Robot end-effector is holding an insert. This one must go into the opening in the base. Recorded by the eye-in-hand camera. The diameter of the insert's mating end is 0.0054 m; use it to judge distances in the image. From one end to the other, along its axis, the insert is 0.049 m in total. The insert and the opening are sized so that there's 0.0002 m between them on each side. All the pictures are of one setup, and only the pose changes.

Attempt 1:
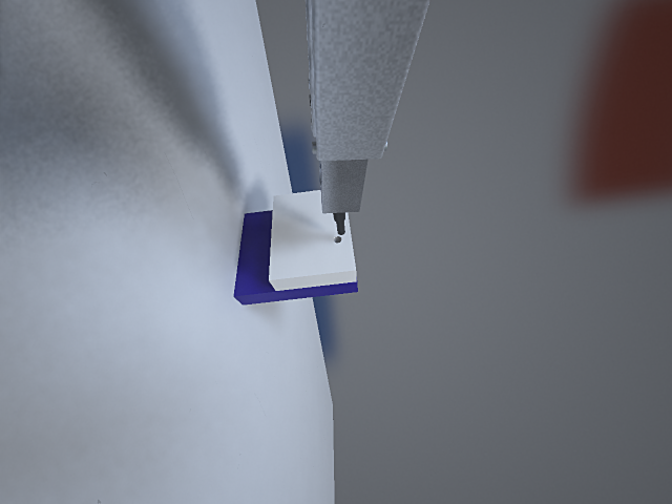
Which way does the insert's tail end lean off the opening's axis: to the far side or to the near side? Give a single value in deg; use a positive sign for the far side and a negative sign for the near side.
3.2
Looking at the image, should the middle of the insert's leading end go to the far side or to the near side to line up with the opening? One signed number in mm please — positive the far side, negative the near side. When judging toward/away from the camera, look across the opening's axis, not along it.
0.0
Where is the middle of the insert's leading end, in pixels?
x=341, y=232

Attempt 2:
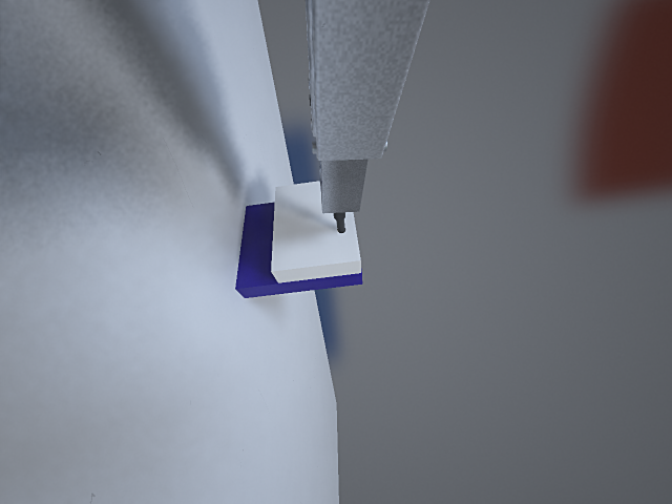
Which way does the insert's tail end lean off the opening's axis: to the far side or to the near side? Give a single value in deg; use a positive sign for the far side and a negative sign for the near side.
0.0
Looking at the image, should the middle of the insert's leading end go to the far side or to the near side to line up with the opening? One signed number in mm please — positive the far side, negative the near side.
0.0
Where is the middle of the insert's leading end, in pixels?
x=341, y=229

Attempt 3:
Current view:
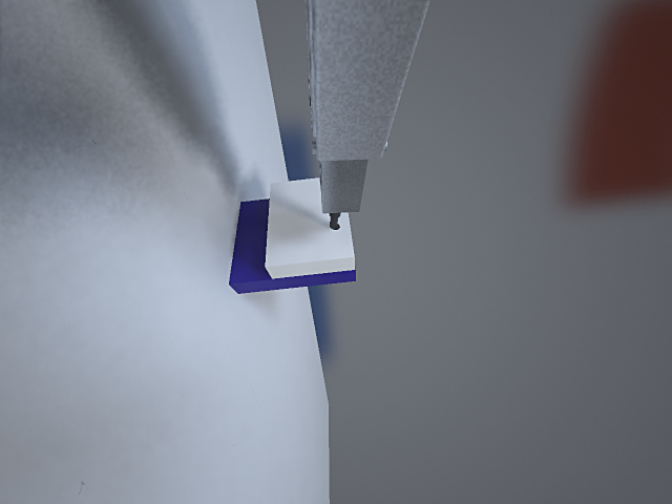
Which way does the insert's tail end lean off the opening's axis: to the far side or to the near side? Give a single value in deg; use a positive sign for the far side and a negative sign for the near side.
-4.6
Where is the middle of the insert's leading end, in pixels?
x=333, y=226

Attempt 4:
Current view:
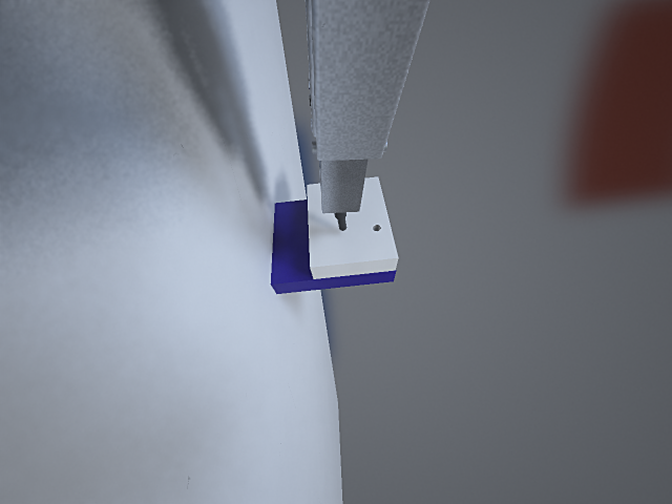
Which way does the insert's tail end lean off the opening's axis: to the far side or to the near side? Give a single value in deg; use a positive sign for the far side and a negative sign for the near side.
-2.4
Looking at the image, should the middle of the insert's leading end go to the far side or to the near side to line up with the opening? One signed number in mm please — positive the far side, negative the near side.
3.4
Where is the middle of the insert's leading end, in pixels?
x=343, y=227

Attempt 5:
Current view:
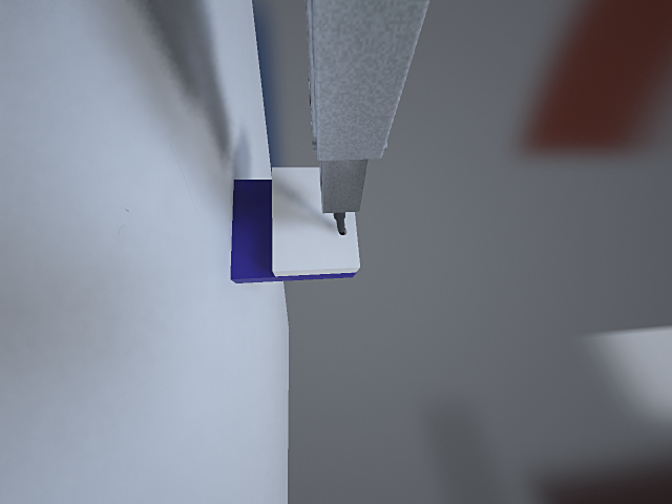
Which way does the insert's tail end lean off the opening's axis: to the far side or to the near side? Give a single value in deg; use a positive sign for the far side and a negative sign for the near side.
11.5
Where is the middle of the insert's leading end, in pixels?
x=341, y=229

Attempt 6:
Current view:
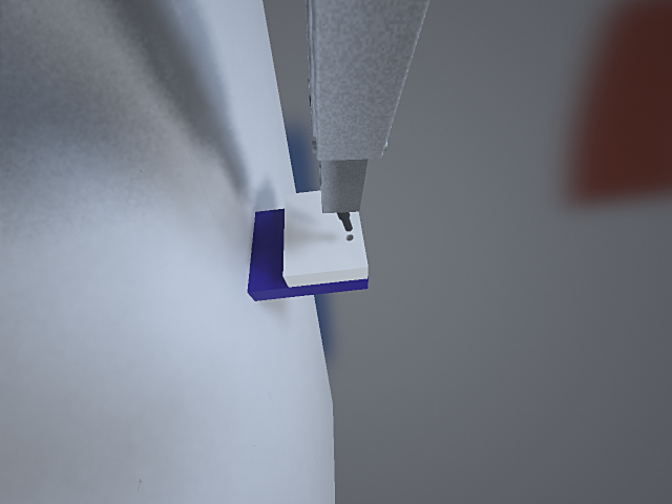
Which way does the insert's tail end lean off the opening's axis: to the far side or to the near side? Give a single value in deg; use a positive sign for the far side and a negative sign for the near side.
-0.5
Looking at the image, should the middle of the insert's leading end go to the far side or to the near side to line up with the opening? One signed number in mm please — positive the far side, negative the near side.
1.4
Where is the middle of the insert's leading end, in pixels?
x=348, y=228

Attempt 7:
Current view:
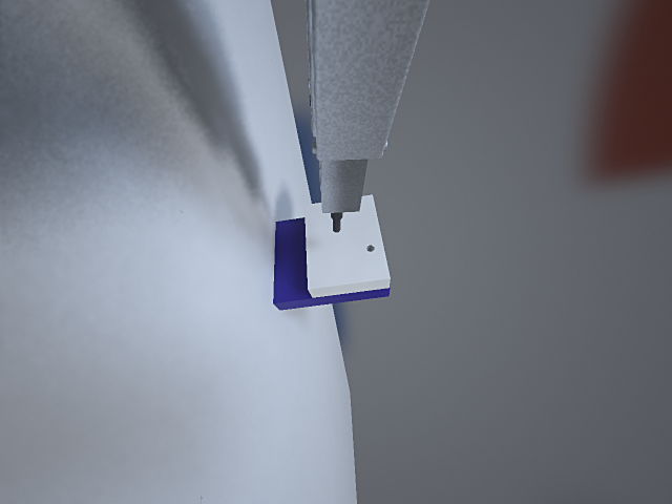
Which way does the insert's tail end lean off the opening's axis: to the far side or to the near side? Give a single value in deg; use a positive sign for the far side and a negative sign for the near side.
2.2
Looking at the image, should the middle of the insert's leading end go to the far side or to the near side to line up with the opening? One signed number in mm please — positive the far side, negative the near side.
-5.4
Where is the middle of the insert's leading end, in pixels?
x=336, y=229

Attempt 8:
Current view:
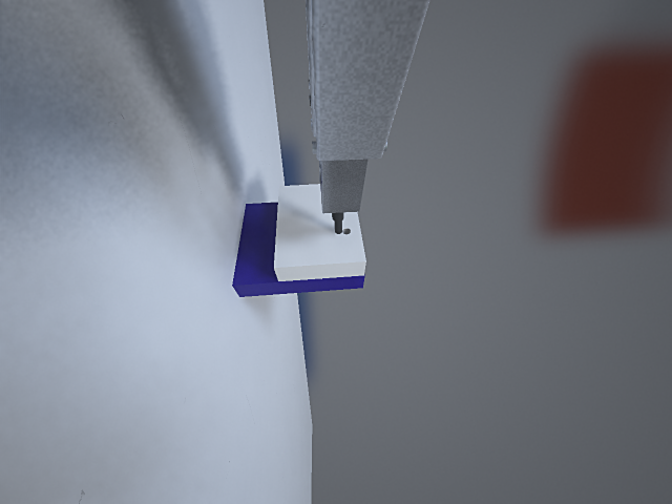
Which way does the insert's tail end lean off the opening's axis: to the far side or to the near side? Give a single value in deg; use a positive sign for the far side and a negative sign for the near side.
-2.0
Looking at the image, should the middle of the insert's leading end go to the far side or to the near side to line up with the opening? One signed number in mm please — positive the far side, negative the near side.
0.7
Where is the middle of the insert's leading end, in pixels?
x=338, y=231
